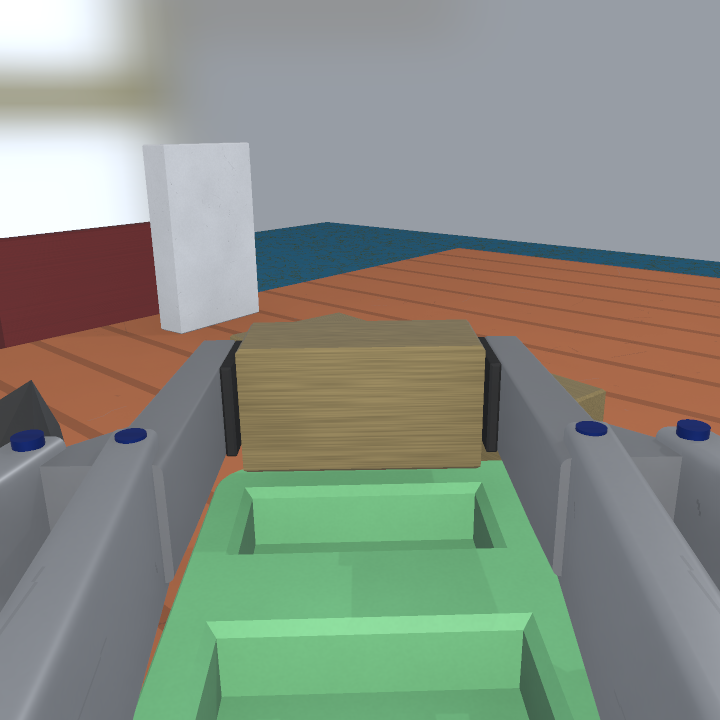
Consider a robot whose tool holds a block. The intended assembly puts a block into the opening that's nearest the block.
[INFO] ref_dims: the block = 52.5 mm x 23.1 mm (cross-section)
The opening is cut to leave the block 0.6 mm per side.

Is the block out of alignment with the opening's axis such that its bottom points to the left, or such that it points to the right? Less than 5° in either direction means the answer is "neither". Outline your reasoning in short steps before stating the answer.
Bottom at (361, 449)
20 mm back along its center line: (360, 369)
If it were straight, that would be at (360, 369)
The difference has a component of 0.0 px to the left
At about 4.37 px/mm, that's 0.0 / 4.37 = 0.0 mm
Its rear end leans asin(0.0 / 20) = 0° that way
So: neither
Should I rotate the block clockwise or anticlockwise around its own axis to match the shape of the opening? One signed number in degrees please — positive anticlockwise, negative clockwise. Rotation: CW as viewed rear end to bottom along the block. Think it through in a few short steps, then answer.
Across its bottom, its midline runs from (254, 450) to (468, 447)
Matched to the opening, that would run from (254, 451) to (468, 446)
So it's rolled about 1° clockwise
So: 1
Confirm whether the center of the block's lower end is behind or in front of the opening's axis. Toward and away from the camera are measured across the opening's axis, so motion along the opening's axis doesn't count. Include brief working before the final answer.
Bottom at (361, 449), opening at (365, 515)
Gap along the axis ≈ 9.8 mm
Pushed straight in, it lands at (362, 486)
Its miss has a component of 28.9 px away from the viewer
Scale that way ≈ 2.17 px/mm
Offset = 28.9 / 2.17 = 13.3 mm
So: behind
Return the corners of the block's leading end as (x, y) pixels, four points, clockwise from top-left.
(260, 432), (462, 429), (476, 468), (247, 471)
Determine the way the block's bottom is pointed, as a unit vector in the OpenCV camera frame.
[0.01, 0.95, 0.30]
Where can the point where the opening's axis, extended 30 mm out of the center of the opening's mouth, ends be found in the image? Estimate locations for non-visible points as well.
(363, 389)
